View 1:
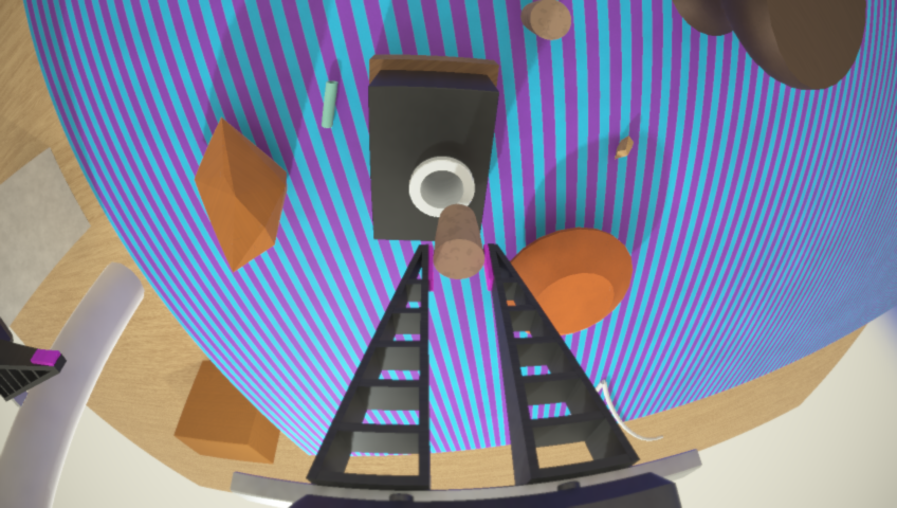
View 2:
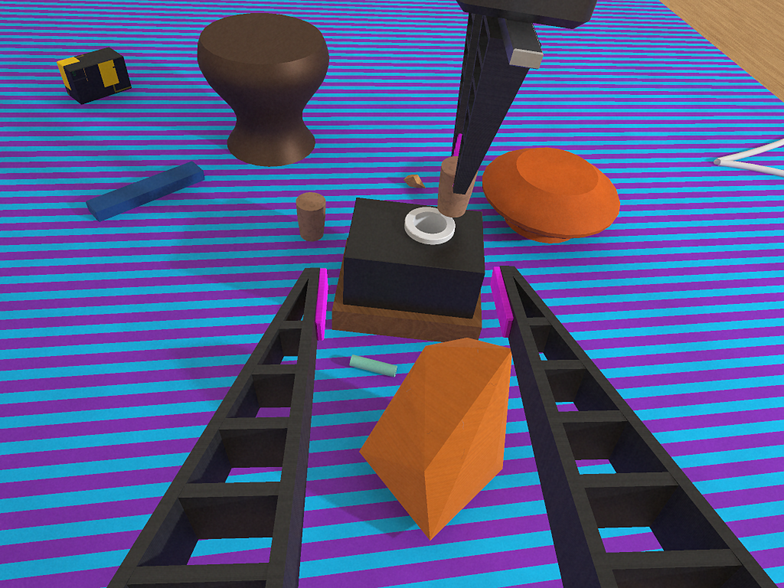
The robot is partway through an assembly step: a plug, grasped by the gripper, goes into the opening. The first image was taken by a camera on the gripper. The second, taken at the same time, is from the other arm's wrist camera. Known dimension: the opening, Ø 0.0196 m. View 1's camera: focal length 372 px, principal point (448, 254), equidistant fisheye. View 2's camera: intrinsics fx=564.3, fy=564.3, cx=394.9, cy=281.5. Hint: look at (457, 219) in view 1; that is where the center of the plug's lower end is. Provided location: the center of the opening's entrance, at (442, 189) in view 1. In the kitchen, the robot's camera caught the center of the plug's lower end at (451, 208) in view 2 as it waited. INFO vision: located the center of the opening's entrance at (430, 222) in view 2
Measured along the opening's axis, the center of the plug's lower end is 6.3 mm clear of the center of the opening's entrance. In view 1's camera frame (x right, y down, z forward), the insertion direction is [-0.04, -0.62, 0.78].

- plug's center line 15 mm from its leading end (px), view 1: (458, 239)
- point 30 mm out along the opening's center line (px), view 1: (443, 227)
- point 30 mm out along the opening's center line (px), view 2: (437, 179)
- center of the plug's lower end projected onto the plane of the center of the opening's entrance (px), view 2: (449, 216)
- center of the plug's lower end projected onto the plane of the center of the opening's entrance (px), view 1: (456, 212)
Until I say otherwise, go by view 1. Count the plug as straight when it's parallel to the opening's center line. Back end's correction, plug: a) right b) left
a
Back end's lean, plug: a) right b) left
b
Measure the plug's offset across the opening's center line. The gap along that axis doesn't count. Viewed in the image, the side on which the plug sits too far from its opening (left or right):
Right
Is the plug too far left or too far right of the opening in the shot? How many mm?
Right, 5.8 mm
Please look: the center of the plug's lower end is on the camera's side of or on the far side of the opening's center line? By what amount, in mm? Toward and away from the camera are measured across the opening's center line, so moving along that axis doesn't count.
far side, 12.2 mm
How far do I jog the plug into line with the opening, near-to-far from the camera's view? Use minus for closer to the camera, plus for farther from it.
-12.2 mm
